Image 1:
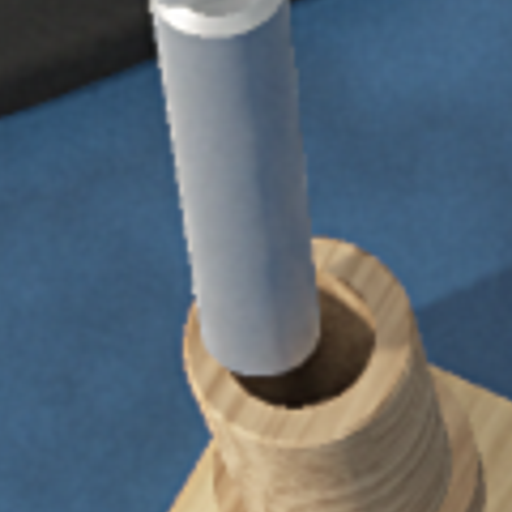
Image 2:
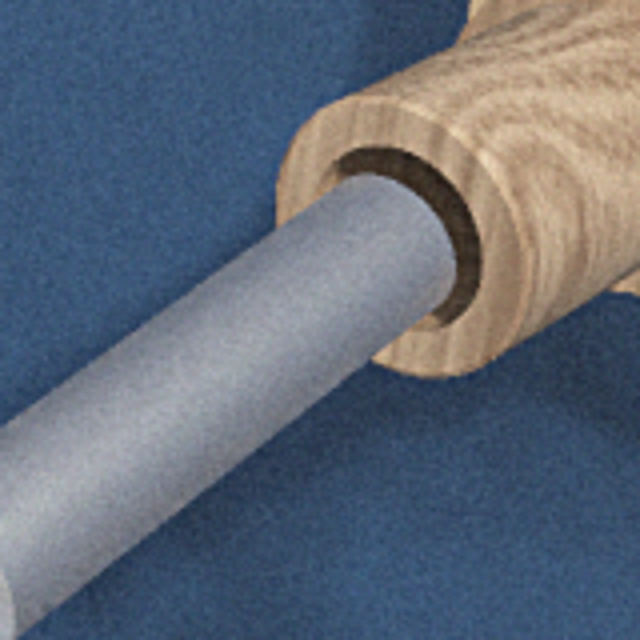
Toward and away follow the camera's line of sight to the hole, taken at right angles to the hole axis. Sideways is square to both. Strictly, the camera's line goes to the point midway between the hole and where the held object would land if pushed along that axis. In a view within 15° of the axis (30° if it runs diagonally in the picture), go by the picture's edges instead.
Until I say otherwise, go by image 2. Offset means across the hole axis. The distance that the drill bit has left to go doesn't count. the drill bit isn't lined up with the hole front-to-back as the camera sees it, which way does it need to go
back, away from the camera

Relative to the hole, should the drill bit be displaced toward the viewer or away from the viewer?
Away from the viewer

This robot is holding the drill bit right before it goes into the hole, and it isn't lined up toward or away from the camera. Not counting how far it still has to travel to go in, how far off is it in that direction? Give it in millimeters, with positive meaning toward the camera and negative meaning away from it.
+2.4 mm

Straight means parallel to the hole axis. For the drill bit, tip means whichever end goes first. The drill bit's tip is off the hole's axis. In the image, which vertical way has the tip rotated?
Up

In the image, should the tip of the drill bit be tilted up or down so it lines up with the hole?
down

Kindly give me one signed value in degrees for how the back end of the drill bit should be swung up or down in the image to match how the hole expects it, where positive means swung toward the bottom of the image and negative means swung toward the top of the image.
-6°

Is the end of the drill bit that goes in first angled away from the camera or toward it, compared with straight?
toward

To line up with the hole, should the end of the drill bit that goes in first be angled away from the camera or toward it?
away
